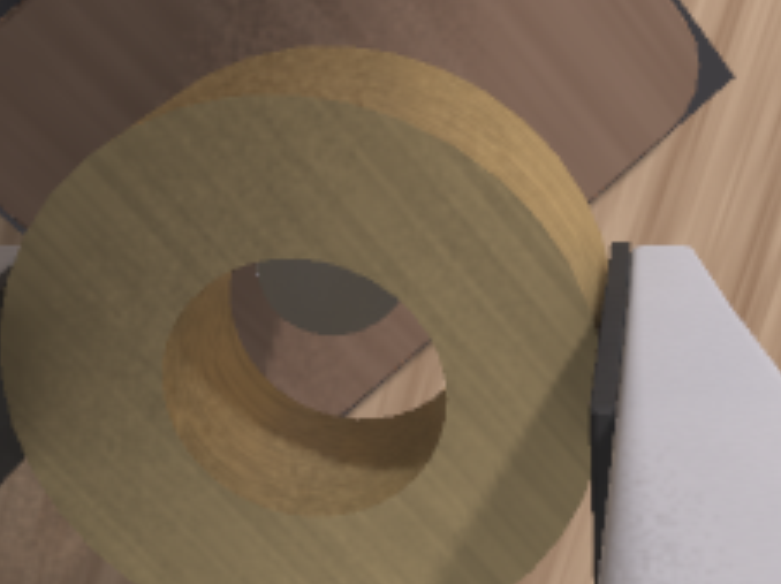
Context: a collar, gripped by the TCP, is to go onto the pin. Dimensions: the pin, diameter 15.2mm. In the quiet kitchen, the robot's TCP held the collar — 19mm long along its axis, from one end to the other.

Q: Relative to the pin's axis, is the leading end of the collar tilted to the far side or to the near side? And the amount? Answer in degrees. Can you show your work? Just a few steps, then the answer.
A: Leading end at x=353, y=307
10 mm back along its center line: x=330, y=348
If it were straight, that would be at x=371, y=349
The difference has a component of 13.1 px to the near side
At about 10.44 px/mm, that's 13.1 / 10.44 = 1.3 mm
Its rear end leans asin(1.3 / 10) = 7° that way, so its leading end points to the far side
So: 7° to the far side
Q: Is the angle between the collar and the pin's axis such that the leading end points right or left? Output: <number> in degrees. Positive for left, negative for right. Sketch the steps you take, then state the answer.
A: Leading end at x=353, y=307
10 mm back along its center line: x=330, y=348
If it were straight, that would be at x=371, y=349
The difference has a component of 37.6 px left
At about 11.65 px/mm, that's 37.6 / 11.65 = 3.2 mm
Its rear end leans asin(3.2 / 10) = 19° that way, so its leading end points right
So: -19
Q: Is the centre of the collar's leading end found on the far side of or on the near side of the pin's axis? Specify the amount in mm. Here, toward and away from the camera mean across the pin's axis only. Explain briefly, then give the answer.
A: Leading end at x=353, y=307, pin at x=336, y=265
Gap along the axis ≈ 10.6 mm
Pushed straight on, it lands at x=337, y=269
Its miss has a component of 4.0 px to the far side
Scale that way ≈ 9.43 px/mm
Offset = 4.0 / 9.43 = 0.4 mm
So: 0.4 mm to the far side
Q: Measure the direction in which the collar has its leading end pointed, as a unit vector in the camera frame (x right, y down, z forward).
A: [0.00, -0.39, 0.92]
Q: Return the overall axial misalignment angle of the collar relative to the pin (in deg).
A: 20
